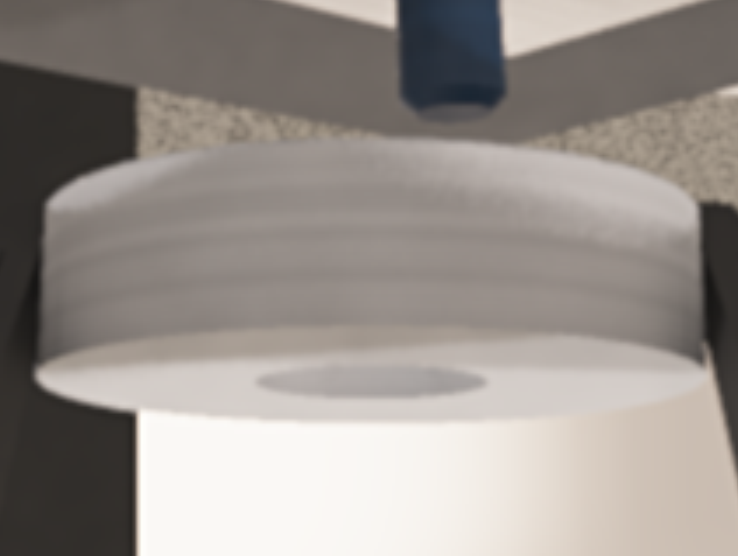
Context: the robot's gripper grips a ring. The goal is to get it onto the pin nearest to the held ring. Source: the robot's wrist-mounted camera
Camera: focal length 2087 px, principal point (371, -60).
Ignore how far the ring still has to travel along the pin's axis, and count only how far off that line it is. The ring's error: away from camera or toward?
Away from the camera.

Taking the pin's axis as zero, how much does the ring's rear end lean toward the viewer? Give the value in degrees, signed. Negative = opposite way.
1.2

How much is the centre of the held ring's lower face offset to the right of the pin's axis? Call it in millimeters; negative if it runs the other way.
-6.9

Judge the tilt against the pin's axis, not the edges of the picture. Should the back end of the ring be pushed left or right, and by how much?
Right, 2.2°

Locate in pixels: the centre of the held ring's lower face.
(371, 219)

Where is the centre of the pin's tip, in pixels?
(454, 114)

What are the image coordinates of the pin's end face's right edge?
(492, 112)

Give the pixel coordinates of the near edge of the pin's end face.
(454, 104)

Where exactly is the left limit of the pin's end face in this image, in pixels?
(415, 115)

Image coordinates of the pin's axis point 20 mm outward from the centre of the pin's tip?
(467, 369)

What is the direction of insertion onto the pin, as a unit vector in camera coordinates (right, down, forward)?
[-0.04, -0.94, 0.33]

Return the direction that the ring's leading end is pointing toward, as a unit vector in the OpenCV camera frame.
[0.00, -0.94, 0.35]

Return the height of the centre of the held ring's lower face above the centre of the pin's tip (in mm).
7.6

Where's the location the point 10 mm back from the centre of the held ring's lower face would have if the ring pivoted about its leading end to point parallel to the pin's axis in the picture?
(376, 346)

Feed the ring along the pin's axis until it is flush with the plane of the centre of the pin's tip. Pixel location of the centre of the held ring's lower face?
(368, 125)
